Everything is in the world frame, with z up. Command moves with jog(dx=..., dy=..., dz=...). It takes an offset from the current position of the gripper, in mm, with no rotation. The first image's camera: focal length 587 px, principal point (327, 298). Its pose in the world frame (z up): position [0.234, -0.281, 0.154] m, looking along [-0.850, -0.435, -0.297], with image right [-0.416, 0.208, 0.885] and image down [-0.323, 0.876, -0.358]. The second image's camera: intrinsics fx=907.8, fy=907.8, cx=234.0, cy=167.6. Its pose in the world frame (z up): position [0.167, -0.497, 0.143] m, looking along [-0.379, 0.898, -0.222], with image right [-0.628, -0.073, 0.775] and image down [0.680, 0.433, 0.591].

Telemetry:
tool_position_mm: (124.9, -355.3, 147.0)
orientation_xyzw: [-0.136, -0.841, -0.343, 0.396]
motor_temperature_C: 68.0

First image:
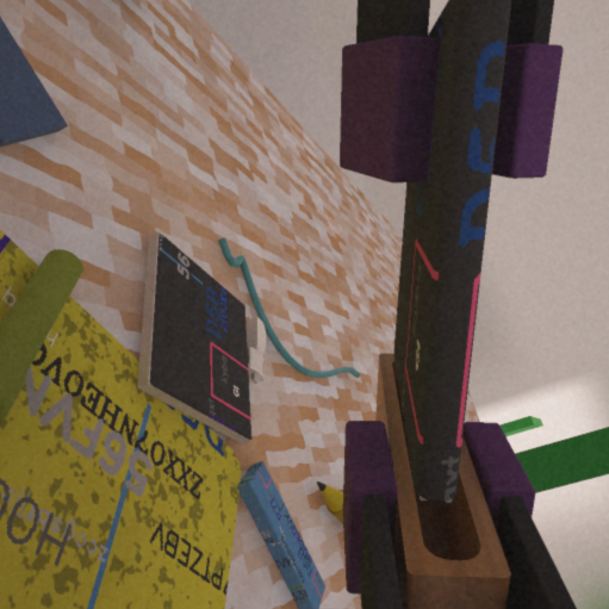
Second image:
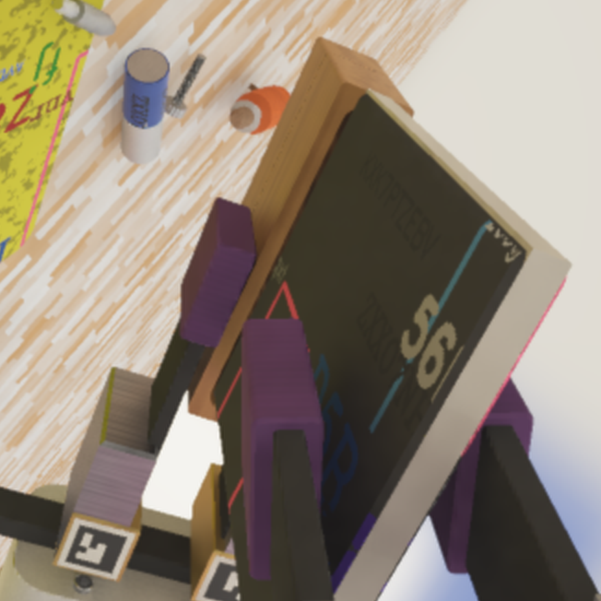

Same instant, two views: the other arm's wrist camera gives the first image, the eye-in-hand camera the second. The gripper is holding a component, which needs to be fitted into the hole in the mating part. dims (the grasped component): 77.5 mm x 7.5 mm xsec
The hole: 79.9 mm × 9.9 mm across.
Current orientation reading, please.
[-0.136, -0.841, -0.343, 0.396]
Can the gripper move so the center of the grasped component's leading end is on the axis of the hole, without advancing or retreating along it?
jog(dx=3.0, dy=3.9, dz=2.1)
